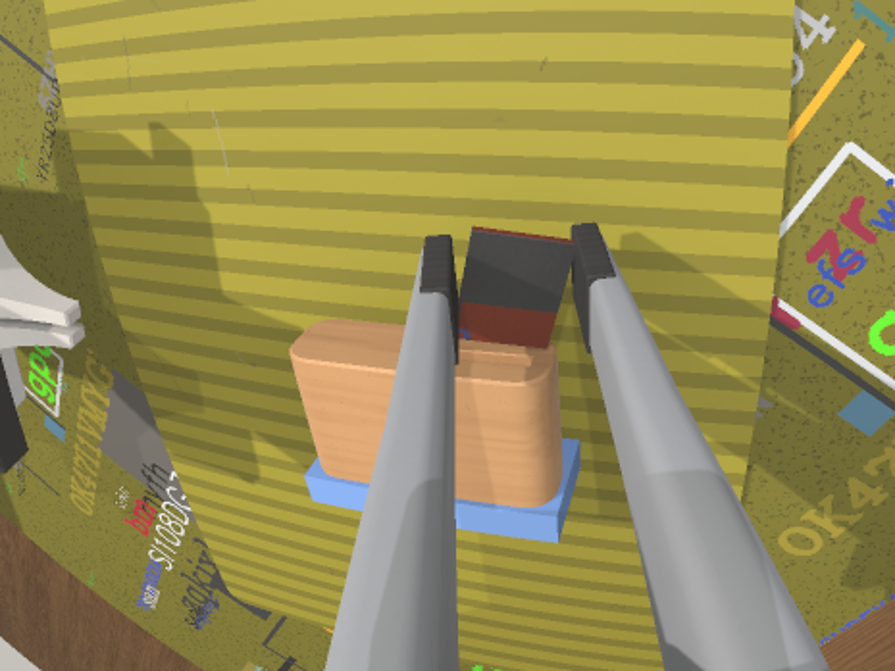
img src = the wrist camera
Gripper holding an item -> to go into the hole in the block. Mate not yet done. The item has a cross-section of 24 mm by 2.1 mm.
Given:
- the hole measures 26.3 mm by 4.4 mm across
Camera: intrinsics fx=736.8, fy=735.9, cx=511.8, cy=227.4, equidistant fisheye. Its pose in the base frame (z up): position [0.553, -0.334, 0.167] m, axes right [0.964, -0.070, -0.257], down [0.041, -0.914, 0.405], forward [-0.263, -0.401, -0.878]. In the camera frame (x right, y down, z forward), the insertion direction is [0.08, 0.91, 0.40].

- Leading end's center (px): x=499, y=341
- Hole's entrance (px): x=481, y=357
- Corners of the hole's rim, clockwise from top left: x=435, y=347, x=533, y=356, x=529, y=366, x=429, y=357
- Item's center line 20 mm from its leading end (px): x=514, y=277
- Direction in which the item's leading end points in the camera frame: [-0.19, 0.83, 0.52]
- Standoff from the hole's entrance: 5 mm
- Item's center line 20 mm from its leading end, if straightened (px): x=492, y=270
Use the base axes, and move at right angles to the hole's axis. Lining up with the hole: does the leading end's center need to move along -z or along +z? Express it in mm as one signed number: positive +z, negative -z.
1
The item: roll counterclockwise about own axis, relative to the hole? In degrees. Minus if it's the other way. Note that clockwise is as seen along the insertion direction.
18
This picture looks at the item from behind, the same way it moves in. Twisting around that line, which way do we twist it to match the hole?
Clockwise.
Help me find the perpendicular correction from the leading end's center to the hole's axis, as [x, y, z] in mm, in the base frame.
[-5.0, 0.0, 0.9]
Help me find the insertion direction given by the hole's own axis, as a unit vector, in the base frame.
[0.01, -1.00, 0.00]
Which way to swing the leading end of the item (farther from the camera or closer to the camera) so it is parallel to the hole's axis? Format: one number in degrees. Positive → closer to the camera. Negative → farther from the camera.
10
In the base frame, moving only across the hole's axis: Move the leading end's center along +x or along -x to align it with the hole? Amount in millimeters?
5 mm -x
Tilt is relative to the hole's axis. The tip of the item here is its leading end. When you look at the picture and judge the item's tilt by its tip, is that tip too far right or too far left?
The tip is too far left.
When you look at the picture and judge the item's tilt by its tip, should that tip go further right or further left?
The tip should go further right.
